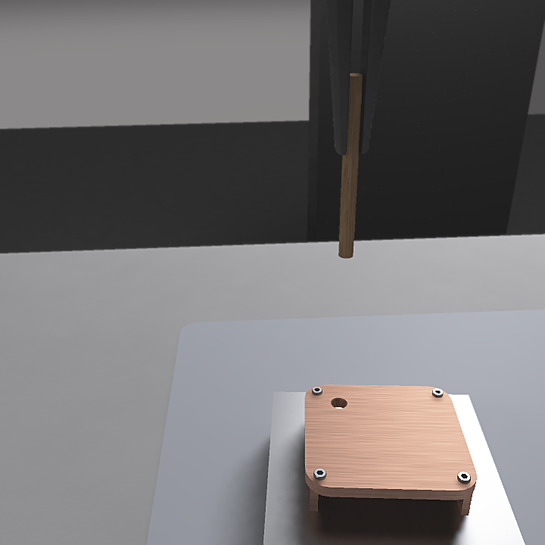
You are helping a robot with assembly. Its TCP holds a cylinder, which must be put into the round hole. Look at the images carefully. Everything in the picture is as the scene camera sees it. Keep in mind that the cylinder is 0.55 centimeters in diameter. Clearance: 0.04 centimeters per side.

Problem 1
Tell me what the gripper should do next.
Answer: It's lined up and straight, so guide it straight in.
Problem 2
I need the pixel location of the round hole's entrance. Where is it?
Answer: (339, 403)
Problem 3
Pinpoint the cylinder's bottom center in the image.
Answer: (345, 255)
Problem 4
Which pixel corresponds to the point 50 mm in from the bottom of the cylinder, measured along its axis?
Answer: (352, 122)
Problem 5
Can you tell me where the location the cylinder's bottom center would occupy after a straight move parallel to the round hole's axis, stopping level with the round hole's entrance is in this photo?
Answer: (338, 403)
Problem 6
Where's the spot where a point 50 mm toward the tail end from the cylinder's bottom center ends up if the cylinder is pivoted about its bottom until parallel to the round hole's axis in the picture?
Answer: (352, 122)
